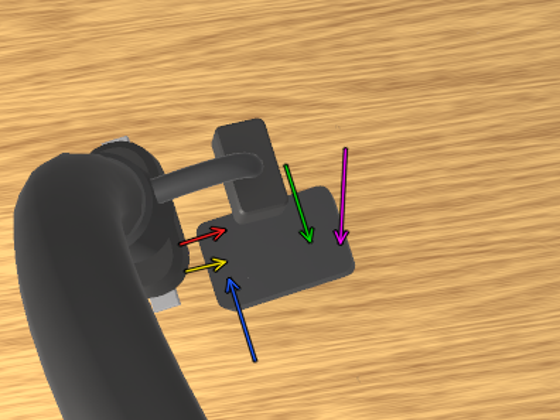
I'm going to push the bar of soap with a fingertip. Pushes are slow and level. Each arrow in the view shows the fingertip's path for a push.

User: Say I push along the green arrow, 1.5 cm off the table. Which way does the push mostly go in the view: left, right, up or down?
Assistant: down

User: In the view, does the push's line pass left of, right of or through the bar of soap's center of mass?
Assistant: Right of it

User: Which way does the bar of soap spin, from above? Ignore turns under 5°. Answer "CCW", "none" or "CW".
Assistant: CW
